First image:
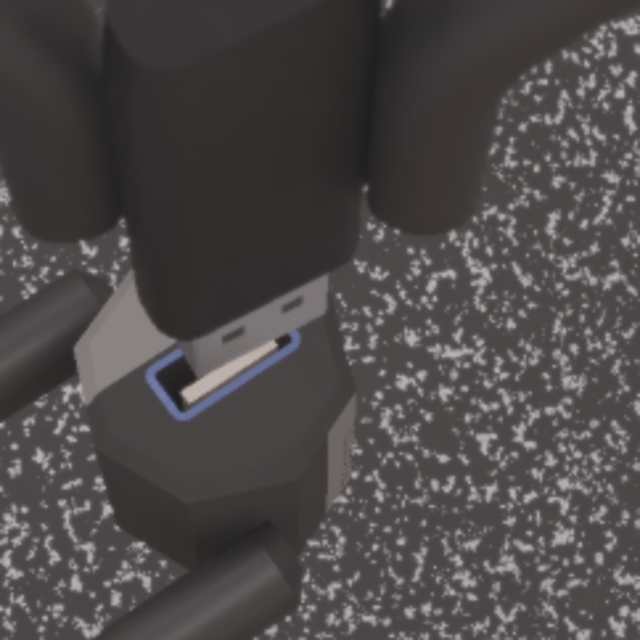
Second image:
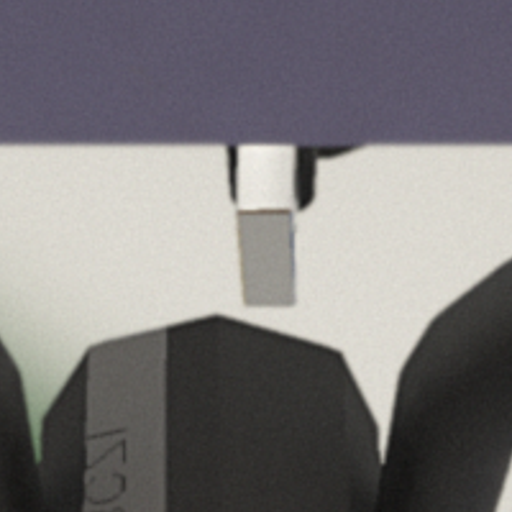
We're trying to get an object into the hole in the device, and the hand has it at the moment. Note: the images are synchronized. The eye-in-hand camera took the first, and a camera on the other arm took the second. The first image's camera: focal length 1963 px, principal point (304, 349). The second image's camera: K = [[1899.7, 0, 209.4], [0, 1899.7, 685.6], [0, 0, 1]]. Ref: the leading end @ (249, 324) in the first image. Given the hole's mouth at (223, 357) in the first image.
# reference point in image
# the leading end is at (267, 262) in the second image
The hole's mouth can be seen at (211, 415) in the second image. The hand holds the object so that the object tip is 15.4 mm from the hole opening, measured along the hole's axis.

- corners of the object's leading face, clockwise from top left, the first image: (171, 334), (300, 269), (327, 313), (198, 380)
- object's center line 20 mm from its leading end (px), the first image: (247, 219)
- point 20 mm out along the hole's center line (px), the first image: (213, 259)
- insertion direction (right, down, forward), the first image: [0.00, 0.40, 0.92]
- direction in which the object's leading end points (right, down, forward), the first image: [-0.02, 0.37, 0.93]
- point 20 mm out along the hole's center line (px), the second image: (210, 215)
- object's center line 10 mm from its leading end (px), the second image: (269, 168)
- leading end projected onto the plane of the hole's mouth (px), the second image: (270, 417)
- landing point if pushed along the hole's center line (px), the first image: (254, 395)

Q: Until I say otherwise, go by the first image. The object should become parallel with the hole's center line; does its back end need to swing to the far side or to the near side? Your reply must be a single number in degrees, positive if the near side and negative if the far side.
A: -2

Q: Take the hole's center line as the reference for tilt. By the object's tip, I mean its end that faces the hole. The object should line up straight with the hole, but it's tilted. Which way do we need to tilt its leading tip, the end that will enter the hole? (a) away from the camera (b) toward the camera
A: b

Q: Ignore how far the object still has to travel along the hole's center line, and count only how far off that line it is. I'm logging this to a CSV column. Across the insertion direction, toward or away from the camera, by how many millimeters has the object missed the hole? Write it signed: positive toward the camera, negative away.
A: 3.9

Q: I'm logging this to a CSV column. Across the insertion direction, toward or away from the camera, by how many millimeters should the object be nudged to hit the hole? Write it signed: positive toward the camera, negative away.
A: -3.9

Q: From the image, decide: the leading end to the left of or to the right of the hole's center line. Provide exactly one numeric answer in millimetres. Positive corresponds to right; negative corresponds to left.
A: 2.5

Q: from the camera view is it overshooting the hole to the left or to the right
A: to the right

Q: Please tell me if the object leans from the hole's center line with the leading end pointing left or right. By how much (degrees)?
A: 1° left

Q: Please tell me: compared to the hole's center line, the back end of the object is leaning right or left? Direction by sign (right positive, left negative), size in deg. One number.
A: 1

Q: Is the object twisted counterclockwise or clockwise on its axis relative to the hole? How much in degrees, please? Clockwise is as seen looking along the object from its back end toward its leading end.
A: 6° clockwise

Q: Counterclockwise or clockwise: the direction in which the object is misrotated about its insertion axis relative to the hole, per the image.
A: clockwise

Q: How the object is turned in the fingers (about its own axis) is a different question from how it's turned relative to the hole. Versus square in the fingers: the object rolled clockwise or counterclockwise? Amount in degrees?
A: 28° counterclockwise

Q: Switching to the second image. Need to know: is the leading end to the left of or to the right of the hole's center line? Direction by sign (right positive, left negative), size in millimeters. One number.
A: 4.6

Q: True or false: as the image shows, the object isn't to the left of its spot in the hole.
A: True

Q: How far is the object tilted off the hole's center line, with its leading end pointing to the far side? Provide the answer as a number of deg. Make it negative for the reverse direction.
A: 0
